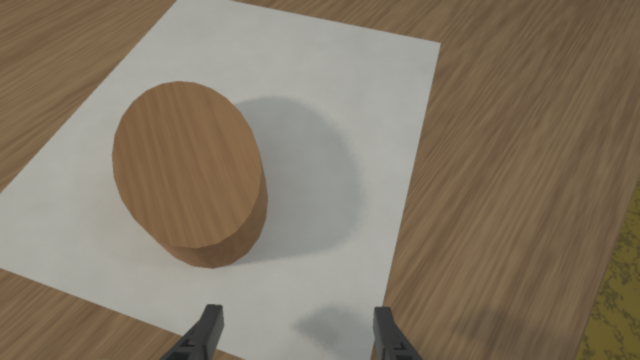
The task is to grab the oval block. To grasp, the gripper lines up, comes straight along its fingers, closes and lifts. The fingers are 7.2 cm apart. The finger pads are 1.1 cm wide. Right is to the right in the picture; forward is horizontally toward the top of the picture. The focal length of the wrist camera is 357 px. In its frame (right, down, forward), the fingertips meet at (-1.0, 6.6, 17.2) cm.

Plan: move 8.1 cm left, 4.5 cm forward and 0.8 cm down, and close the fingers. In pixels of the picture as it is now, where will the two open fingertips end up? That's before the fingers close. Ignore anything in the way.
(95, 235) and (222, 237)

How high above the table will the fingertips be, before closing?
1.8 cm

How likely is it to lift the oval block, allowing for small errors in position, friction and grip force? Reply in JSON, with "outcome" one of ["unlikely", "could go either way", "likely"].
{"outcome": "unlikely"}

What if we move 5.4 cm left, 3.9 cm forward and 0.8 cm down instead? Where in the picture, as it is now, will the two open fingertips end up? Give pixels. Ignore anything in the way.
(139, 244) and (268, 246)

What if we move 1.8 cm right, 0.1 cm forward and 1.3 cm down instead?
(264, 317) and (404, 319)
